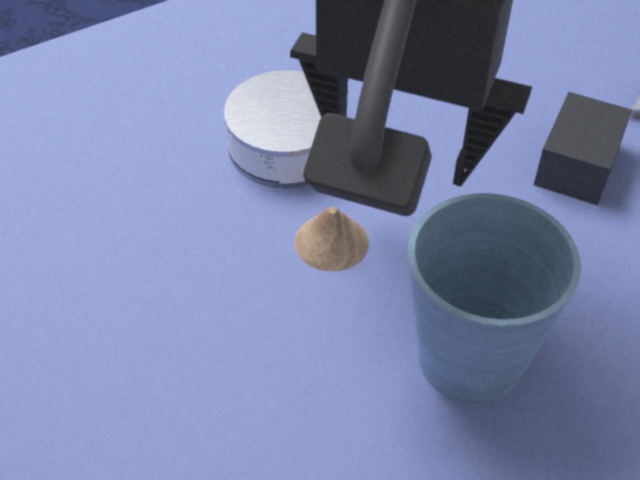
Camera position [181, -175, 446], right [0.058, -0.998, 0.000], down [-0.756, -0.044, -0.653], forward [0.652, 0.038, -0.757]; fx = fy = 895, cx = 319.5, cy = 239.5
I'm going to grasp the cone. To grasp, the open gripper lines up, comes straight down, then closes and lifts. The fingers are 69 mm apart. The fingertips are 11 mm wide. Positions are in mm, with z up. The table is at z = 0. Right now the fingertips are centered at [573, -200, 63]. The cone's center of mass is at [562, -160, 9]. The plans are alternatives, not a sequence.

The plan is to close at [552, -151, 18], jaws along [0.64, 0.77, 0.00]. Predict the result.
A finger catches its edge, and pushes it aside.

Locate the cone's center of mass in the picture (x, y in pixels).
[331, 233]

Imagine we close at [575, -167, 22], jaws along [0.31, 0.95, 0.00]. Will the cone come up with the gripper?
No.
